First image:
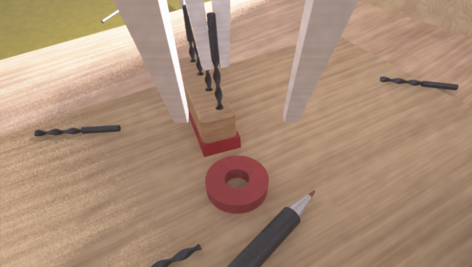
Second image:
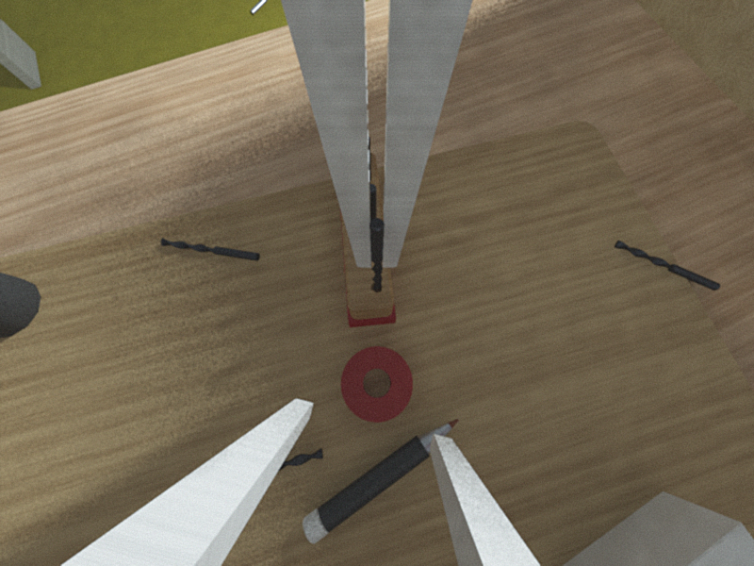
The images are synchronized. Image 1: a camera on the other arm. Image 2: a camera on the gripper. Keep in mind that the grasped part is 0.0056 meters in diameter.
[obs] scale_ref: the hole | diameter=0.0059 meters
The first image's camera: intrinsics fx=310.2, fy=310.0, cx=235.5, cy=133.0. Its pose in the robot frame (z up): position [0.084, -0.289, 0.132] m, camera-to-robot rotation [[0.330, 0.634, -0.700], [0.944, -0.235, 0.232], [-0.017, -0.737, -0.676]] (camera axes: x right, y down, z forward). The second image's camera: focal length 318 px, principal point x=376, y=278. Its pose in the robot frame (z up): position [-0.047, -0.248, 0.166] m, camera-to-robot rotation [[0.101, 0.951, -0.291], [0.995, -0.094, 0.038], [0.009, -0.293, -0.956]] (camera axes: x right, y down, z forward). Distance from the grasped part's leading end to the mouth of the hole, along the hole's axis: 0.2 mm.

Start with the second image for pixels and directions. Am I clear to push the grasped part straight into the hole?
Yes. It's lined up and straight, so guide it straight in.
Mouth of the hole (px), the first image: x=219, y=107
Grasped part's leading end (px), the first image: x=219, y=107
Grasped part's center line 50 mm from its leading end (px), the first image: x=213, y=42
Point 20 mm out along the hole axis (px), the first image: x=217, y=83
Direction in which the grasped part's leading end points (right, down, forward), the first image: [0.05, 0.79, 0.62]
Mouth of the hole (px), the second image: x=376, y=287
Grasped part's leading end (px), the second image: x=376, y=286
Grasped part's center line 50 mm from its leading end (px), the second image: x=376, y=246
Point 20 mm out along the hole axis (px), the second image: x=376, y=273
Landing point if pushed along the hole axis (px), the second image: x=376, y=287
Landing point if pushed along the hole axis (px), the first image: x=219, y=107
